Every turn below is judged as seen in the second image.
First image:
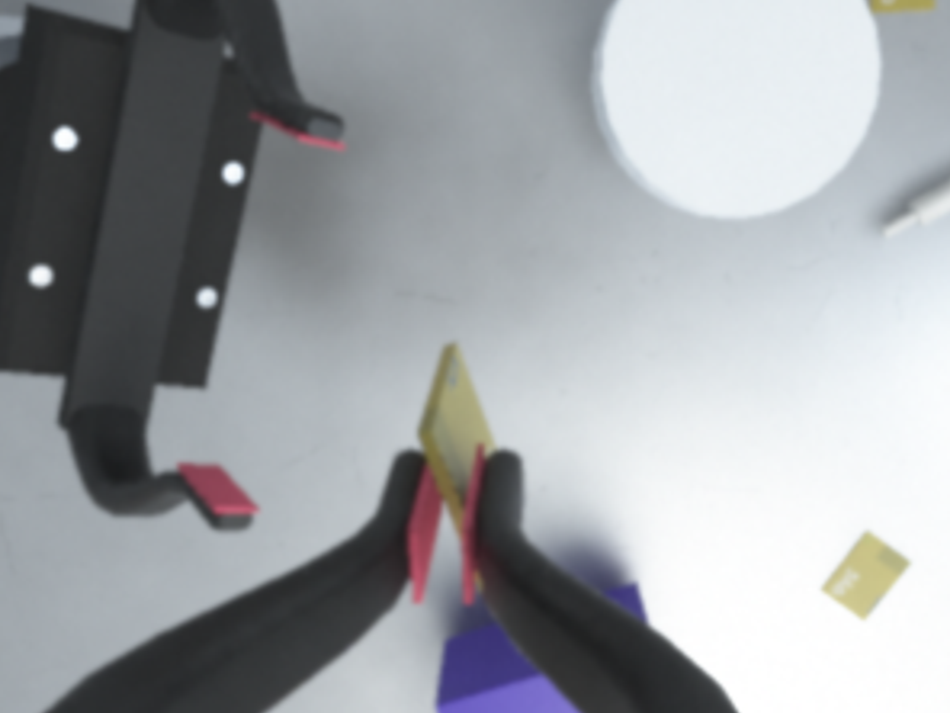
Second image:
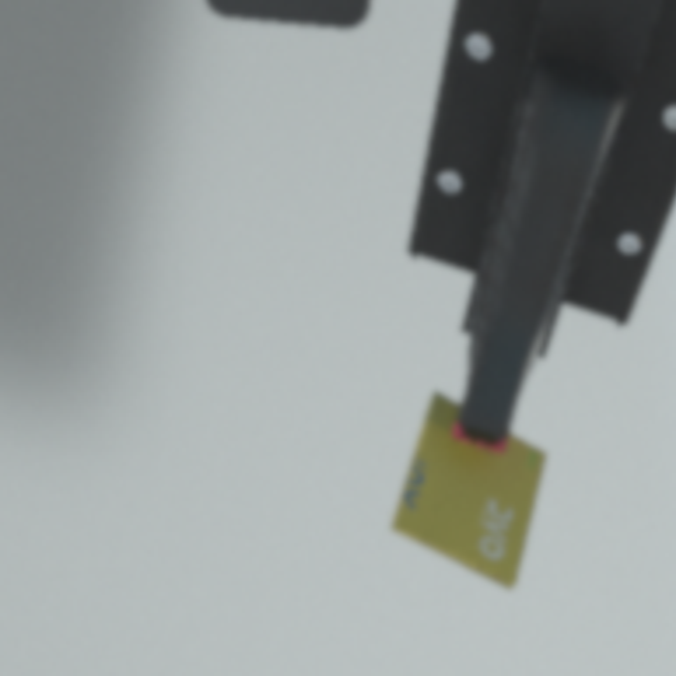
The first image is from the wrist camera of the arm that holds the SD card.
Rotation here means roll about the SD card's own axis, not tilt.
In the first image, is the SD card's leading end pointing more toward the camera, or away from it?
away
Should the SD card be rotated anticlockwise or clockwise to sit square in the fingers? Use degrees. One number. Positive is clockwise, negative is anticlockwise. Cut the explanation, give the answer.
-17.4
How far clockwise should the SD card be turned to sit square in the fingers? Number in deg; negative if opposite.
-17.4
